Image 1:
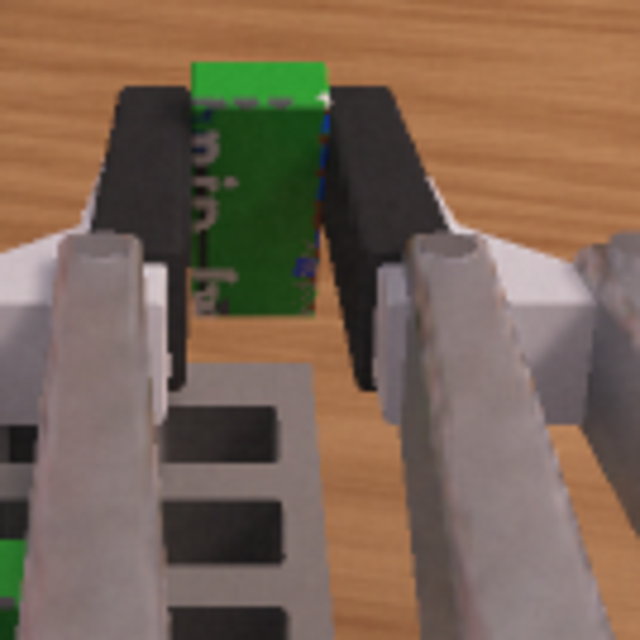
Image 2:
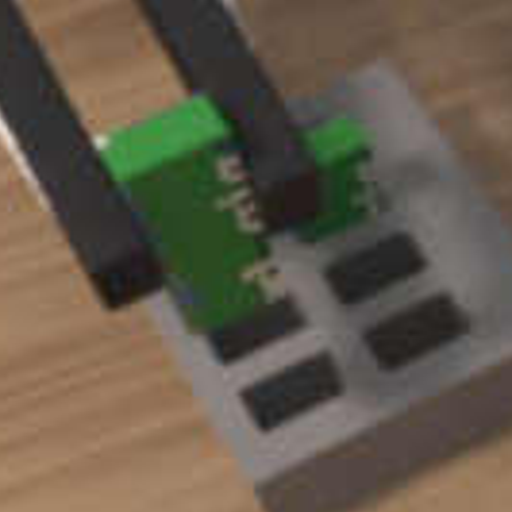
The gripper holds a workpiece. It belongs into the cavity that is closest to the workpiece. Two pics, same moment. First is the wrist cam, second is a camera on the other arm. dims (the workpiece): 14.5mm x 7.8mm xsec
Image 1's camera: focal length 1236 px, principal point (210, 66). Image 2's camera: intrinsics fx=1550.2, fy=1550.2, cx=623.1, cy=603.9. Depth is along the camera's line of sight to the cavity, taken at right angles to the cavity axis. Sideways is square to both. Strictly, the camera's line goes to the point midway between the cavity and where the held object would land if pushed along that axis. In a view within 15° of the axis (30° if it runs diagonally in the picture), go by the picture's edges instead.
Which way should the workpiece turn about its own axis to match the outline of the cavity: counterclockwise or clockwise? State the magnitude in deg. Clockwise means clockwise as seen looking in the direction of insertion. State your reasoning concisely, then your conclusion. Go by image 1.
Across its tip, its midline runs from (192, 294) to (312, 295)
Matched to the cavity, that would run from (192, 294) to (312, 295)
So it's rolled about 0°
=> 0 deg
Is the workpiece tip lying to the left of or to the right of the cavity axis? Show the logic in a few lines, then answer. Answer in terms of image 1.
Tip at (252, 294), cavity at (218, 433)
Gap along the axis ≈ 26.1 mm
Pushed straight in, it lands at (248, 431)
Its miss has a component of 30.2 px right
Scale that way ≈ 7.54 px/mm
Offset = 30.2 / 7.54 = 4.0 mm
=> right
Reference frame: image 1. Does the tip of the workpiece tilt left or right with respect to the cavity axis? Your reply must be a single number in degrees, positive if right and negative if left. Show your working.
Tip at (252, 294)
30 mm back along its center line: (259, 96)
If it were straight, that would be at (258, 97)
The difference has a component of 0.5 px right
At about 9.45 px/mm, that's 0.5 / 9.45 = 0.1 mm
Its back end leans asin(0.1 / 30) = 0° that way
=> 0
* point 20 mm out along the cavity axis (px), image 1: (219, 331)
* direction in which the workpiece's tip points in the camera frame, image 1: [0.00, 0.81, 0.59]
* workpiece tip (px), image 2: (229, 297)
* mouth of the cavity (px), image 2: (295, 390)
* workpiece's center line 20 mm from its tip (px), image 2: (189, 200)
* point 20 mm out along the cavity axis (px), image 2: (265, 310)
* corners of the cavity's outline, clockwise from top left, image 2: (236, 391), (328, 346), (355, 388), (261, 435)
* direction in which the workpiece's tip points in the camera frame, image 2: [0.03, 0.44, 0.90]
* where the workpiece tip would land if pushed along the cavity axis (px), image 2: (273, 403)
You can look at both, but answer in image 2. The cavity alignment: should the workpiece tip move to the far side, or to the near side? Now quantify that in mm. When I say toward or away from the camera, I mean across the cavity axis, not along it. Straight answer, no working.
far side, 0.8 mm
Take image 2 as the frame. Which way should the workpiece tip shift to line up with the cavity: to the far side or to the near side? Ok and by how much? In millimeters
far side, 0.8 mm
